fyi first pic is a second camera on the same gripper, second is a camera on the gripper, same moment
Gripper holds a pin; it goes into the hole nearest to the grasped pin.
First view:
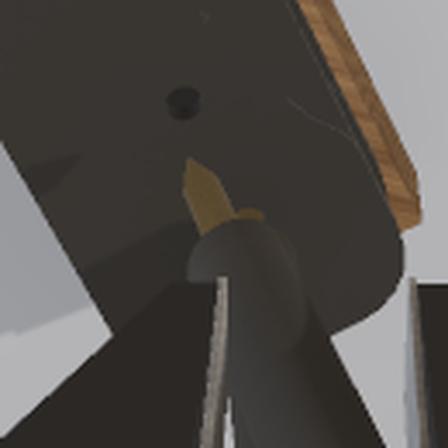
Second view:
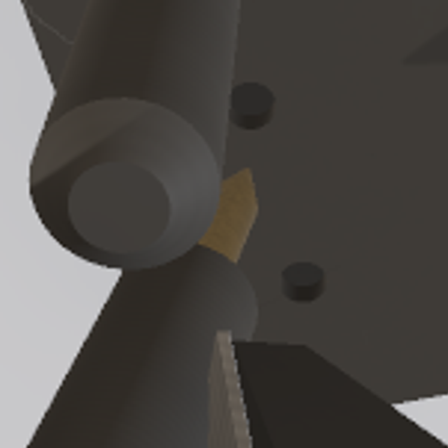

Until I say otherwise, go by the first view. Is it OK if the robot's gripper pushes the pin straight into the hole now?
Not yet. Swing the pin's tail end 9° left, pivoting on its leading end. Then slide it straight in.

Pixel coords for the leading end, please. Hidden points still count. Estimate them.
(189, 160)

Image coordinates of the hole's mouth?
(183, 103)

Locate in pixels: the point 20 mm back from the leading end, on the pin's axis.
(241, 276)

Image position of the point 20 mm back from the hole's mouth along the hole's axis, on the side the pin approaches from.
(196, 213)

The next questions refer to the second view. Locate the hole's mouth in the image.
(250, 106)

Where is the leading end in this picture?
(246, 171)

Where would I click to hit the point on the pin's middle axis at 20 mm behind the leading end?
(177, 323)

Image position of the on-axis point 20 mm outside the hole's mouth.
(240, 234)

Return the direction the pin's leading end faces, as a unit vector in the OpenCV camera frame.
[0.29, -0.54, 0.79]

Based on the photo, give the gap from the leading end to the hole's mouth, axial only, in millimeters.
11.0

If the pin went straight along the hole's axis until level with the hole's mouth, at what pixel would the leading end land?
(251, 106)

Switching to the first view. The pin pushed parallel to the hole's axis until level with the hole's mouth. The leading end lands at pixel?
(182, 103)

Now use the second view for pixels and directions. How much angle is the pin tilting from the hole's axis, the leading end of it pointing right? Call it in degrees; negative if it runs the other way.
9

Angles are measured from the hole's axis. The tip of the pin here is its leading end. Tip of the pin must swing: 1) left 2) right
1
